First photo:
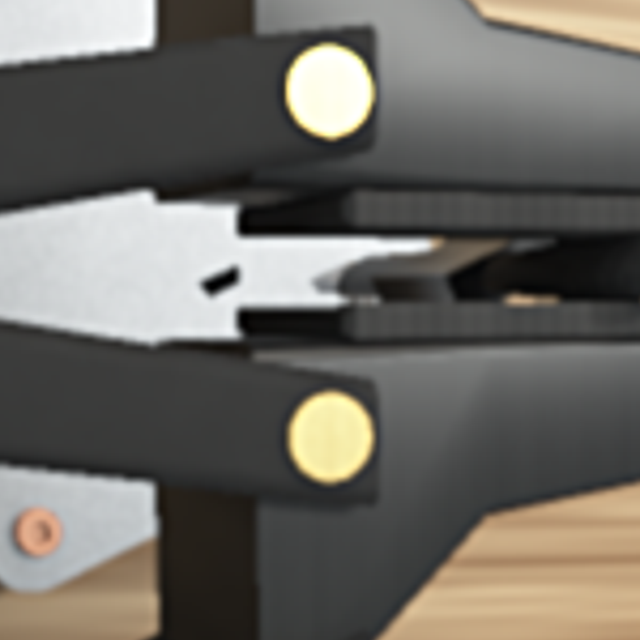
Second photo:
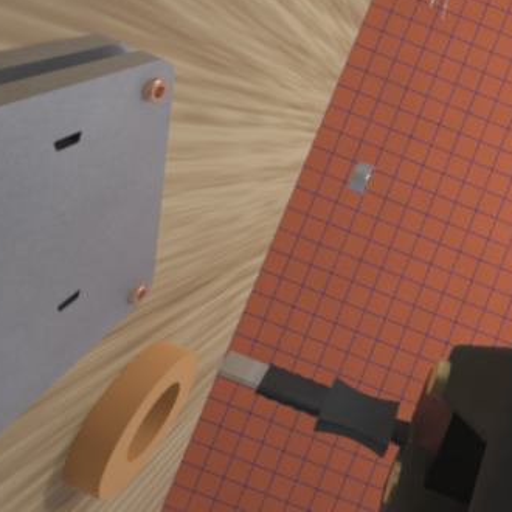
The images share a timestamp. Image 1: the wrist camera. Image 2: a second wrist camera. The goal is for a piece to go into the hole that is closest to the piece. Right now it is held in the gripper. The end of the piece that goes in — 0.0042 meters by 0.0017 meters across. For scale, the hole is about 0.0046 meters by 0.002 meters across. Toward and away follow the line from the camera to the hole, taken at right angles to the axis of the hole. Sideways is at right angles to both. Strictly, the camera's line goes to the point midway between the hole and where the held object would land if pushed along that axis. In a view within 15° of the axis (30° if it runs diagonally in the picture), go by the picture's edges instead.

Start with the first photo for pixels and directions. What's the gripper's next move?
It's lined up and straight, so guide it straight in.
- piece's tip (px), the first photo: [333, 278]
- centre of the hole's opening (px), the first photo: [221, 281]
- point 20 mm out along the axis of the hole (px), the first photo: [291, 278]
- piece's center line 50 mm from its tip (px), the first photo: [625, 268]
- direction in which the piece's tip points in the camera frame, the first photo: [-0.51, -0.01, 0.86]
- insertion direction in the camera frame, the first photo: [-0.51, -0.01, 0.86]
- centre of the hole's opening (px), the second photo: [69, 301]
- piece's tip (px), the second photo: [223, 362]
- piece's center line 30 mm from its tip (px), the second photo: [375, 422]
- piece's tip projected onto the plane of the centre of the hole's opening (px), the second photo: [69, 301]
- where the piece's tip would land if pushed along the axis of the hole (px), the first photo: [222, 283]
